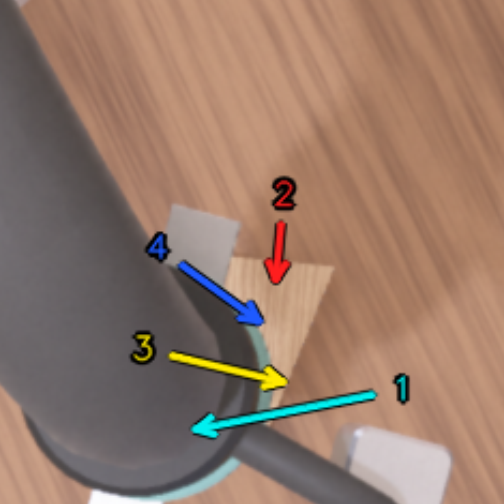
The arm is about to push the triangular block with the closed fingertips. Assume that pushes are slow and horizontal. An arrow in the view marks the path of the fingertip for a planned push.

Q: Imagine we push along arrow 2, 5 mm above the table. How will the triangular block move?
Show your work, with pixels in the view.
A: The push goes from (281, 224) to (275, 279).
In the view, it goes mostly down.
The center of mass is at (270, 326).
The push's line passes through the center of mass.
Pushing down, through the center of mass, slides it with almost no turn.
Answer: It slides along with almost no turn.
